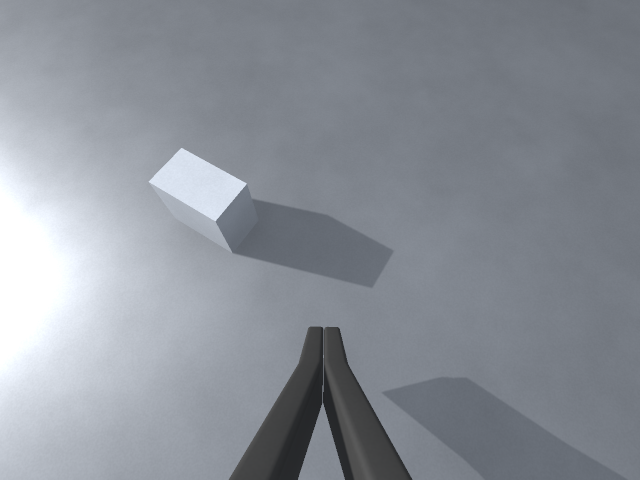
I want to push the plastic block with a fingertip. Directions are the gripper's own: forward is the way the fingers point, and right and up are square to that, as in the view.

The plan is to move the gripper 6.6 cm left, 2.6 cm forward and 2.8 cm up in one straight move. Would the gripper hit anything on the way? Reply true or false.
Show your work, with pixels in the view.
Path of the gripper's tip: [323, 347] to [162, 249]
Height above the table: 1.9 cm to 1.9 cm
Nothing is in the way.
Answer: false
